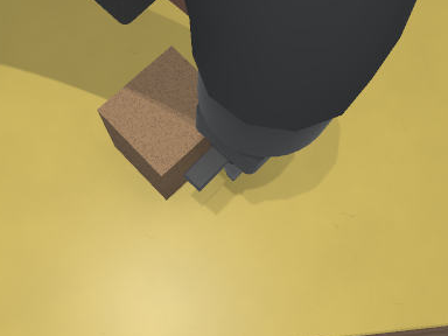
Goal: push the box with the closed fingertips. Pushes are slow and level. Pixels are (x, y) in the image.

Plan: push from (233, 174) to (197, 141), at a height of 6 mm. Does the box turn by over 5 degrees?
Yes.
